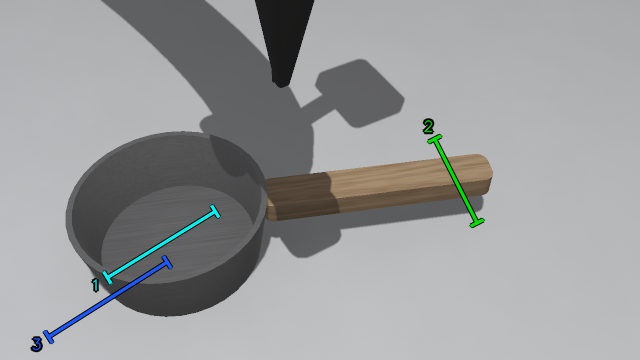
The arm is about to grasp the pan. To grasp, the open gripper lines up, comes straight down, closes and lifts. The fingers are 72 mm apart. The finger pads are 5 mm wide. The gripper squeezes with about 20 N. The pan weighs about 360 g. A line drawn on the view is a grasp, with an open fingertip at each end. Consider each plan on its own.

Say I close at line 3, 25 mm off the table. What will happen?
It swings in the fingers, since they grip too far from its center of mass.

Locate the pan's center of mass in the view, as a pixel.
(197, 226)

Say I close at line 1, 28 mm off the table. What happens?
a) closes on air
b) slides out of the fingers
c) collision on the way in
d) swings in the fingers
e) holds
c
